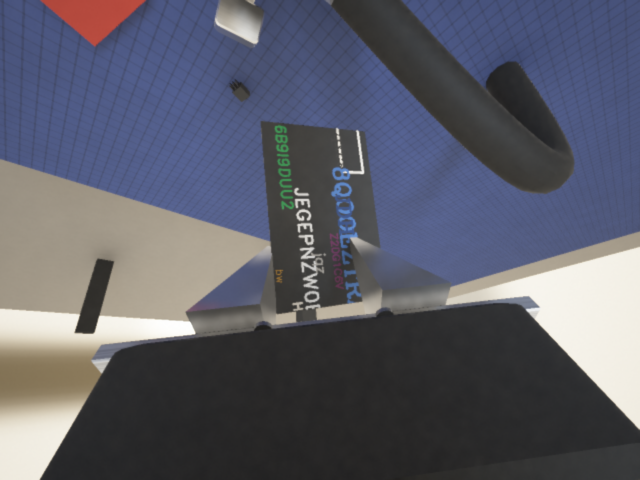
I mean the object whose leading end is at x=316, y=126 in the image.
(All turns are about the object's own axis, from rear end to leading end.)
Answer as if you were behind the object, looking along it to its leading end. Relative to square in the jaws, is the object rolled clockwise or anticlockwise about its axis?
clockwise
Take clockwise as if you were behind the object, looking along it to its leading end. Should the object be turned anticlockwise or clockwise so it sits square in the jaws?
anticlockwise
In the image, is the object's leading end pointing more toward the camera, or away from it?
away
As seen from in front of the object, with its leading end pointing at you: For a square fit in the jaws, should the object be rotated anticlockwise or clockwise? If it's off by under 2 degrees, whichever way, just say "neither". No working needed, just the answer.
clockwise
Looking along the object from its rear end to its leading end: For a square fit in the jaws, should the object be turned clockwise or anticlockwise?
anticlockwise
